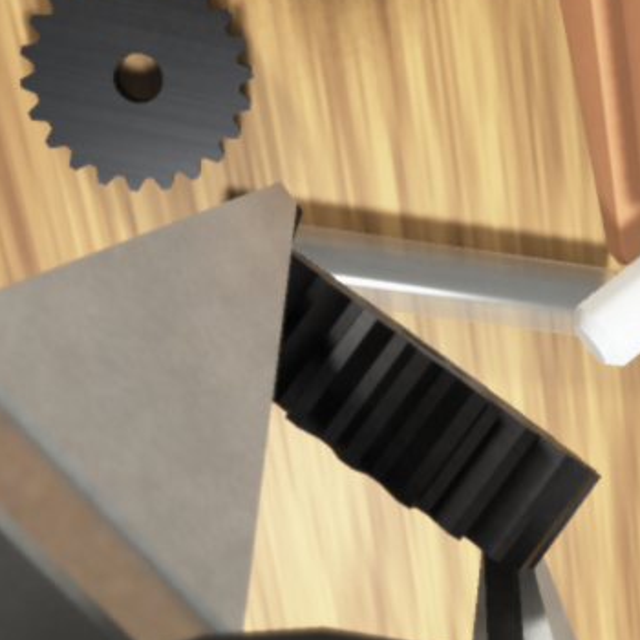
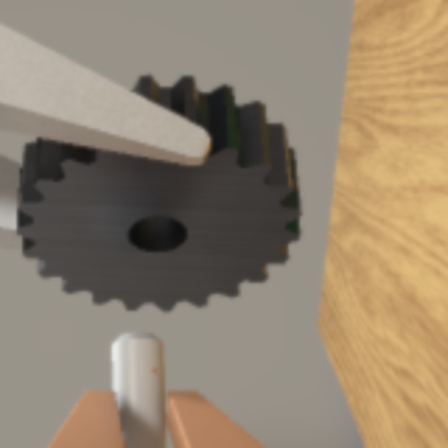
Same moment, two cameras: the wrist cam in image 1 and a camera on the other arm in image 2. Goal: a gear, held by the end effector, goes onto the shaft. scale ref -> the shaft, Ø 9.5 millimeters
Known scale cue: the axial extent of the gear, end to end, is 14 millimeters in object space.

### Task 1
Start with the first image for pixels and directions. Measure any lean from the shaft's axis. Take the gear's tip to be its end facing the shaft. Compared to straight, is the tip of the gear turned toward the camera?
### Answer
Yes
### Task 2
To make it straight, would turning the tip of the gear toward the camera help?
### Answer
No
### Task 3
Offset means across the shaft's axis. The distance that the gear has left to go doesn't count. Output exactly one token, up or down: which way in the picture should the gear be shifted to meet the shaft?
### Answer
down
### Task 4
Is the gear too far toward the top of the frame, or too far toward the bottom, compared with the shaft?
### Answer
Too far toward the top
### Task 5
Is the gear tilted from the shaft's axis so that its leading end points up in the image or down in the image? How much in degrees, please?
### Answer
up, 16 degrees
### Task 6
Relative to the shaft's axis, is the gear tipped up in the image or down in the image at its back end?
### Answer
down
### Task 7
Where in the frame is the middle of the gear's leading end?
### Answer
[435, 354]
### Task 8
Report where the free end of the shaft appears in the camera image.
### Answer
[589, 344]
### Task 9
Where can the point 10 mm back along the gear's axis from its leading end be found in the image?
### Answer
[389, 418]
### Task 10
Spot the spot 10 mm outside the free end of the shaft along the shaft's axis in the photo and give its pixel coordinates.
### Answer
[528, 393]
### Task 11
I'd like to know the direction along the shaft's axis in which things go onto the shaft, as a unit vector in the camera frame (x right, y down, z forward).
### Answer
[0.79, -0.61, 0.09]
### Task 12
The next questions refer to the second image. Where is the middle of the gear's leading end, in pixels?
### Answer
[157, 234]
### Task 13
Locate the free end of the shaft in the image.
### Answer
[138, 336]
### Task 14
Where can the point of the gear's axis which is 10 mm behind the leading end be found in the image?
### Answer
[156, 191]
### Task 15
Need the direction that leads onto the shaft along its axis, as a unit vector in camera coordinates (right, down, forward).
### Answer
[0.00, 0.97, -0.26]
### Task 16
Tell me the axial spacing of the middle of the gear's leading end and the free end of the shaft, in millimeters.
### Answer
16 mm
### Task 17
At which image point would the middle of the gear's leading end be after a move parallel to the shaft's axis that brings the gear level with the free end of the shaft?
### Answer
[159, 321]
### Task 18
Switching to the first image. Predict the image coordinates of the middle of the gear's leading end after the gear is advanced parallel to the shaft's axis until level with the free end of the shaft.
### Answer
[535, 276]
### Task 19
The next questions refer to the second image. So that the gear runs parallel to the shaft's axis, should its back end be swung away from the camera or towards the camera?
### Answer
towards
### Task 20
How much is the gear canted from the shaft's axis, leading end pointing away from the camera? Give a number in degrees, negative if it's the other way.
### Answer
-17
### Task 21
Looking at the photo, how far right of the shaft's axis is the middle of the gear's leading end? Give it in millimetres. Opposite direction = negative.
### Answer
4
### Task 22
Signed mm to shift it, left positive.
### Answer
4 mm
